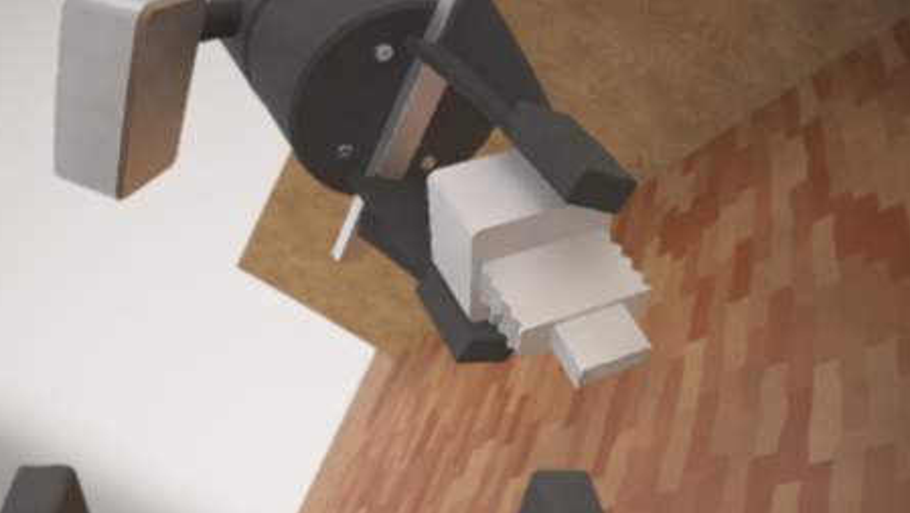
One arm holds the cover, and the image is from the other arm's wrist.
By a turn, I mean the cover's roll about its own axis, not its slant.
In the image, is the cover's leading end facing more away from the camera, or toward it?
Toward
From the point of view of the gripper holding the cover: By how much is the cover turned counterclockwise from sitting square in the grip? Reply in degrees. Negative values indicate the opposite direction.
-28
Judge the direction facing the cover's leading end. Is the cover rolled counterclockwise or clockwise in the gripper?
Counterclockwise
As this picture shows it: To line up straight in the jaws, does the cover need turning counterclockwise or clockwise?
Clockwise
